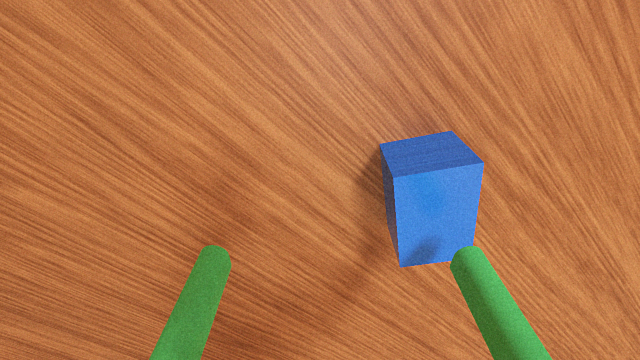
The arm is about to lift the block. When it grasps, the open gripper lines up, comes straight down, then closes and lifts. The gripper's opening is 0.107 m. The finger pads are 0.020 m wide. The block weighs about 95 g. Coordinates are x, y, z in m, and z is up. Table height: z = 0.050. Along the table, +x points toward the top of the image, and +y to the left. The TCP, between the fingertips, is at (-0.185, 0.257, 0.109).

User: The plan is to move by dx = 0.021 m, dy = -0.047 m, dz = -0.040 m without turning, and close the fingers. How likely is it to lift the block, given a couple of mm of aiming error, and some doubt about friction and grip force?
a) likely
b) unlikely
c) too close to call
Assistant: a

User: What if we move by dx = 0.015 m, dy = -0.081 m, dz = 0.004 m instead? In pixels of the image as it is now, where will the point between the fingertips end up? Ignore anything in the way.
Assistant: (528, 244)

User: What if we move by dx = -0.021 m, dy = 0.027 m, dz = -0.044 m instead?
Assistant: (293, 228)

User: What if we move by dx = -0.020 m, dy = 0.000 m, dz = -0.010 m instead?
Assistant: (338, 269)

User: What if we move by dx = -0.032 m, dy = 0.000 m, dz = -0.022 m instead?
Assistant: (336, 266)

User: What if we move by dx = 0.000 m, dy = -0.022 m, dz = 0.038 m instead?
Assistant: (408, 341)

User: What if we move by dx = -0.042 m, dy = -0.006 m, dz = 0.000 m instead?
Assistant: (348, 310)
